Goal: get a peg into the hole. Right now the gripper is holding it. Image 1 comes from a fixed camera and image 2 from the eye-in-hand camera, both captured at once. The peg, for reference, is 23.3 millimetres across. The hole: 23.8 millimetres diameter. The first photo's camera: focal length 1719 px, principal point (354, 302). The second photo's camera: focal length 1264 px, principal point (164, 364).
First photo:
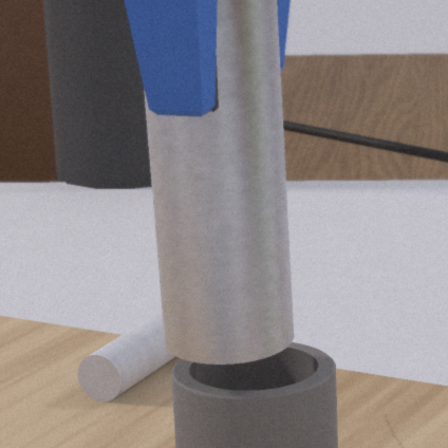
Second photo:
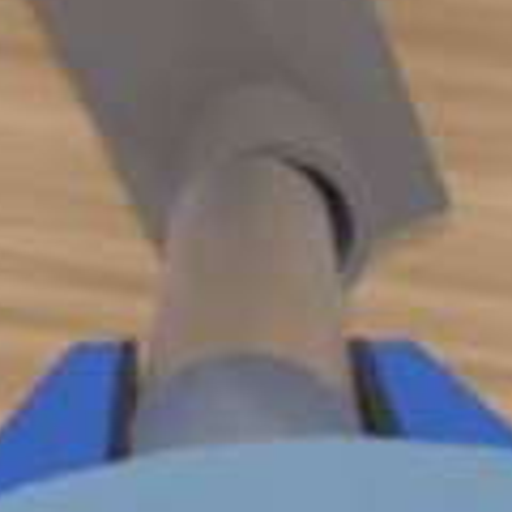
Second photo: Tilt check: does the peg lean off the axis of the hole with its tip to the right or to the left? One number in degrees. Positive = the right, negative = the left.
3

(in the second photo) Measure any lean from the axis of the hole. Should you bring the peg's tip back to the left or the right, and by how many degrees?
The left, 3°

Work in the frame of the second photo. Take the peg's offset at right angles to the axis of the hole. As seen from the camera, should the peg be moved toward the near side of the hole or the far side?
far

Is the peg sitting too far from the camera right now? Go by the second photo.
No
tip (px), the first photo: (229, 338)
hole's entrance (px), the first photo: (253, 367)
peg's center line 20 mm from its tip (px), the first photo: (222, 233)
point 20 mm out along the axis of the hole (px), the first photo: (249, 262)
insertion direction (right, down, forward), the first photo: [0.02, 0.95, 0.32]
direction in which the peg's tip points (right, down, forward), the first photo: [0.03, 0.93, 0.36]
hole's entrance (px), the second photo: (276, 235)
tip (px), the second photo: (250, 233)
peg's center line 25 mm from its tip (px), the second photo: (248, 295)
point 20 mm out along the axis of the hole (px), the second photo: (285, 282)
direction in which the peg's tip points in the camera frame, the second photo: [0.07, -0.42, 0.91]
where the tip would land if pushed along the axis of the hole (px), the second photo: (248, 218)
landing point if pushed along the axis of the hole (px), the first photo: (231, 373)
